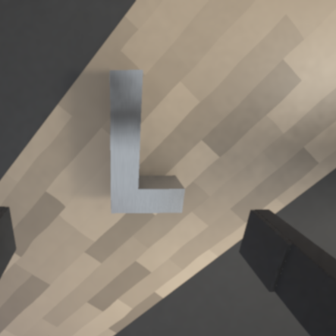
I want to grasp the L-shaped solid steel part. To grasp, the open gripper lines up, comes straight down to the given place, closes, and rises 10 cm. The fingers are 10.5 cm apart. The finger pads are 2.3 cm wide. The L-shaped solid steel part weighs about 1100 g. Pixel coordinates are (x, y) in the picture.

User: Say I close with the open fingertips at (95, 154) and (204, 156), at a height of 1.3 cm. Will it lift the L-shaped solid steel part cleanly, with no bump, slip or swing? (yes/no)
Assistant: yes
